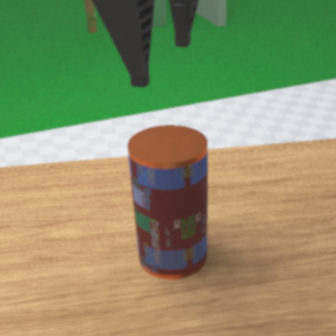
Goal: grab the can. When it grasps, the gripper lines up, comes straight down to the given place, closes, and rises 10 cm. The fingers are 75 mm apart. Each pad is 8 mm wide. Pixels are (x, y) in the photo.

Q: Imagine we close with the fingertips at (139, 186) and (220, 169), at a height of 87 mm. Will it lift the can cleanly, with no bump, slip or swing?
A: No.
